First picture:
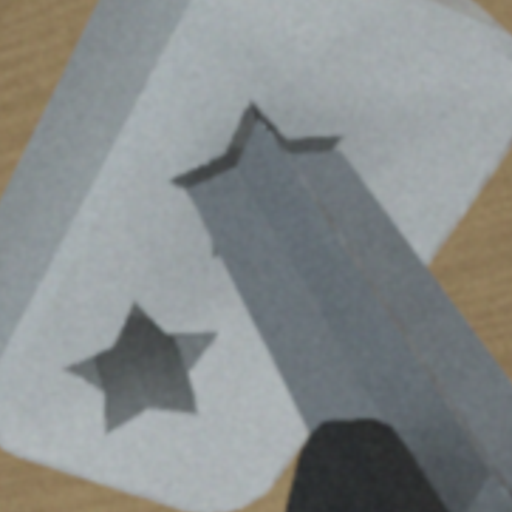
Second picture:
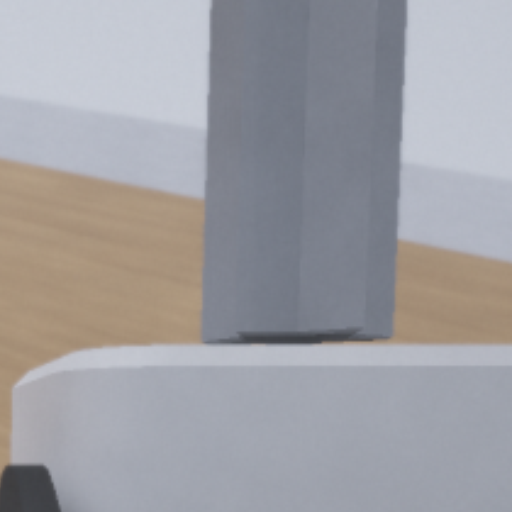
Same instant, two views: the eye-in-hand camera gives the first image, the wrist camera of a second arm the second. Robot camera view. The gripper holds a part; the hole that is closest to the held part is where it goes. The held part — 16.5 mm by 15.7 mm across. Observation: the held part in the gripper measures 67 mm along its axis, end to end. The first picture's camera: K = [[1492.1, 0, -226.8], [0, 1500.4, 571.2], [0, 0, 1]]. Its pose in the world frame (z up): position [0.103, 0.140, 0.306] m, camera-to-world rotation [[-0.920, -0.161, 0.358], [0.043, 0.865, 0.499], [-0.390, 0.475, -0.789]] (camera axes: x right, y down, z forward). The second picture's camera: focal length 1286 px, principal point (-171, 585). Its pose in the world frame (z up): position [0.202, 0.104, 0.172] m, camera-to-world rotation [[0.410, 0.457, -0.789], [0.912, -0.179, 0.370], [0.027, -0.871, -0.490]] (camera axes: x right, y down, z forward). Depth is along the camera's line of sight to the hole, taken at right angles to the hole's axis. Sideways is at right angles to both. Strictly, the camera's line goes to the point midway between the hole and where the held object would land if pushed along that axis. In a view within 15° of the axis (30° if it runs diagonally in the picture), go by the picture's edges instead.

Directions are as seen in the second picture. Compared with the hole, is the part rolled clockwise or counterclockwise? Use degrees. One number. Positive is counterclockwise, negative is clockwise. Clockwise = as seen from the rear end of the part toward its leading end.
0.0
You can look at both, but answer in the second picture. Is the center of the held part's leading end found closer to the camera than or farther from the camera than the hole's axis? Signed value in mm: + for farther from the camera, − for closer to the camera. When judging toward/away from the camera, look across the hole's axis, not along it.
0.2
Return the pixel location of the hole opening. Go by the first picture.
(258, 184)
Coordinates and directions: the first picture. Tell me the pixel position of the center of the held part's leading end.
(264, 191)
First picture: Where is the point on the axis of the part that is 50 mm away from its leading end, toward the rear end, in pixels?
(416, 444)
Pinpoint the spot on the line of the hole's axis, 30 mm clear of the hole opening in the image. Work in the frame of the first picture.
(337, 316)
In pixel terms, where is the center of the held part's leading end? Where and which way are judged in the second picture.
(295, 340)
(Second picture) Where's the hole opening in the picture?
(296, 359)
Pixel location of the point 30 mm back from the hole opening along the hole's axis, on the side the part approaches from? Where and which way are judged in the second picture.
(308, 9)
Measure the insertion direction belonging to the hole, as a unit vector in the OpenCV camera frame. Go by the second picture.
[0.00, 1.00, 0.10]
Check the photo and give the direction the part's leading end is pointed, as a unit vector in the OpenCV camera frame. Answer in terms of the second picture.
[0.00, 1.00, 0.10]
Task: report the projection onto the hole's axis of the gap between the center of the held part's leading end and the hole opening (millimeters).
1.7 mm
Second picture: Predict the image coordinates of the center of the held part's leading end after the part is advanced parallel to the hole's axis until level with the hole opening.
(295, 359)
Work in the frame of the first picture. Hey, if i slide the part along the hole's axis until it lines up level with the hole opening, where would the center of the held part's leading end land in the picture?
(260, 185)
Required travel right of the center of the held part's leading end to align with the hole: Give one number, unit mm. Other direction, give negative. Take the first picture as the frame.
-0.1
